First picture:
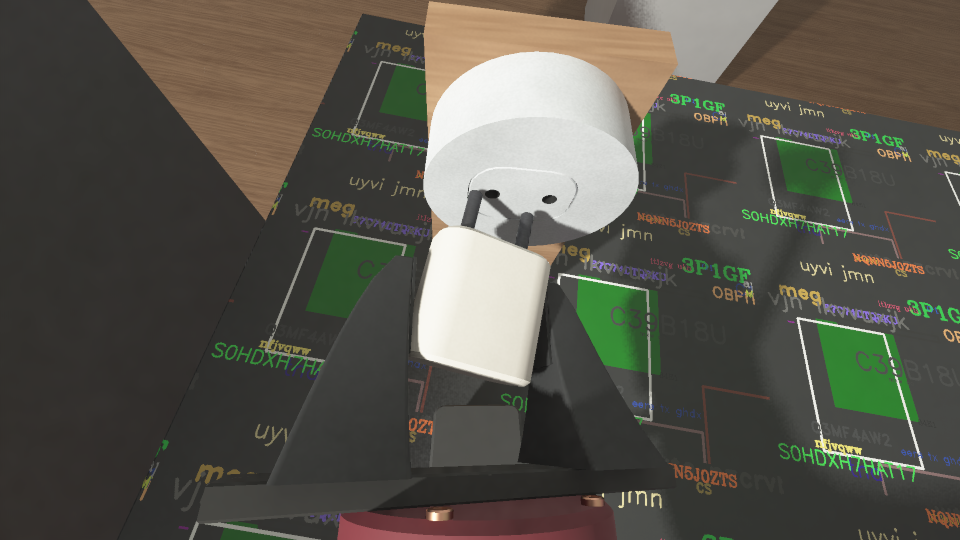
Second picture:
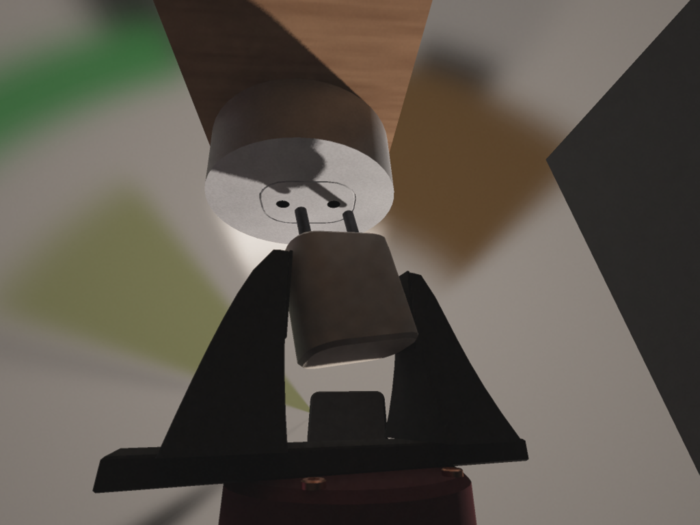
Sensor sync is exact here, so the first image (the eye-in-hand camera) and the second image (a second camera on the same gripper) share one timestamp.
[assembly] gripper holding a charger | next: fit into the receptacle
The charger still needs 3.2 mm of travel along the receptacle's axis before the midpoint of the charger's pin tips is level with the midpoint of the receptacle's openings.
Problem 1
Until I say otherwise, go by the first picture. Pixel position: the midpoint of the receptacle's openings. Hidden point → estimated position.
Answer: (521, 196)
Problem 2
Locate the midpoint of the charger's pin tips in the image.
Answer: (502, 203)
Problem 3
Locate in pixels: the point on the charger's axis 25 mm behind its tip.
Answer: (486, 274)
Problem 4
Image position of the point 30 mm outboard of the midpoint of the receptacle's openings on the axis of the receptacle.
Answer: (520, 280)
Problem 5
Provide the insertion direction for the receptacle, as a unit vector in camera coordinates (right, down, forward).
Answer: [0.05, -0.91, 0.41]
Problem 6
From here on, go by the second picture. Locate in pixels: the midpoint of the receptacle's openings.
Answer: (308, 204)
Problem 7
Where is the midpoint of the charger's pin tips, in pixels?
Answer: (324, 211)
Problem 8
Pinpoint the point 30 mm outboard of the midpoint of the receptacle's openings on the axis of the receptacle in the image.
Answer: (309, 278)
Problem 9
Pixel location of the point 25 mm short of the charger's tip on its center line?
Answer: (339, 269)
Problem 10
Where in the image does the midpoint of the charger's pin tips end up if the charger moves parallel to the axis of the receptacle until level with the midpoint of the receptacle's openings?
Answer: (324, 203)
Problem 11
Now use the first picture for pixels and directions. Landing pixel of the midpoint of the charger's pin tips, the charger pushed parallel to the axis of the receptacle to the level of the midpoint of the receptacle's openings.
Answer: (502, 195)
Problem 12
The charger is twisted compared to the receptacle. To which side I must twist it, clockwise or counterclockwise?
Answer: Counterclockwise
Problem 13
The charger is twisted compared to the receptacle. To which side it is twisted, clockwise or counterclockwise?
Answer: Clockwise
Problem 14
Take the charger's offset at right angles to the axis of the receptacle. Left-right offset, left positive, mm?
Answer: 6.0 mm
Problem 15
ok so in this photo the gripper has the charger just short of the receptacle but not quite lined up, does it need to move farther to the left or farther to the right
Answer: farther to the right
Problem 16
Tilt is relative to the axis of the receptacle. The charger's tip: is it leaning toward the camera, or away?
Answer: toward
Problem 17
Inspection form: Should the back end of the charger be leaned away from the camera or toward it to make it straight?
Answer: The back end should be leaned 4° toward the camera.
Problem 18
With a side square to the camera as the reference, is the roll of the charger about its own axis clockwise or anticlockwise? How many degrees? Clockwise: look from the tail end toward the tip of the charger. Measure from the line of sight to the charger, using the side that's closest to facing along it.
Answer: 20° clockwise
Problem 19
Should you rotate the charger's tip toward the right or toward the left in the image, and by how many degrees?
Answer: Toward the left, 10°
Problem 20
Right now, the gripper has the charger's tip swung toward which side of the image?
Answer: Right
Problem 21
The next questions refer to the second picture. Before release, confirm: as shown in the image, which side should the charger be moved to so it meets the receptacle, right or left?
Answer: Left
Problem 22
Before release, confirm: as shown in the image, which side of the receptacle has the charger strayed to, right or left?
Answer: Right
